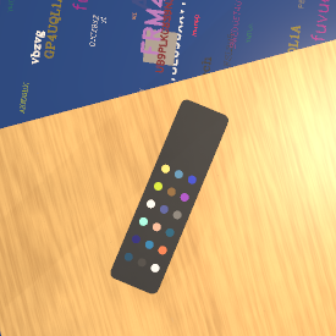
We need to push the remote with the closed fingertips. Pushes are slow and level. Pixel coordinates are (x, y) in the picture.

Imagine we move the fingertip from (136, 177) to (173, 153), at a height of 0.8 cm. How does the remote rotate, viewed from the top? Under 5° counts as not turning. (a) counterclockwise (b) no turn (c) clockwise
c
